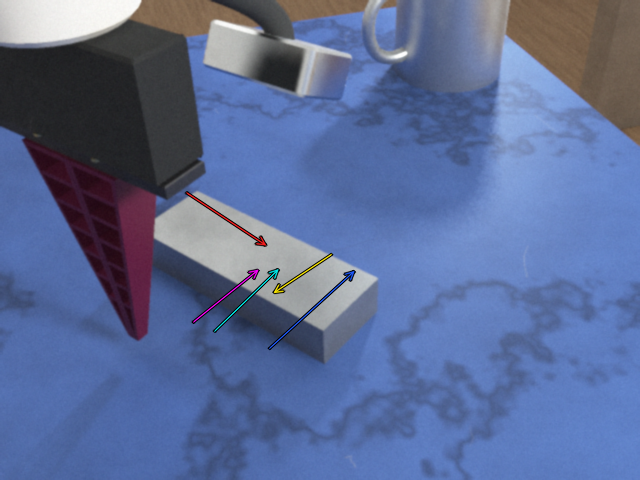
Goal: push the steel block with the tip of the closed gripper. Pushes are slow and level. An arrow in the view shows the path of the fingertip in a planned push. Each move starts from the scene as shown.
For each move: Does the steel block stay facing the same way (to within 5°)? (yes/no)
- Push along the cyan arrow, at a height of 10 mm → no
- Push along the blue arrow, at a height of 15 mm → no
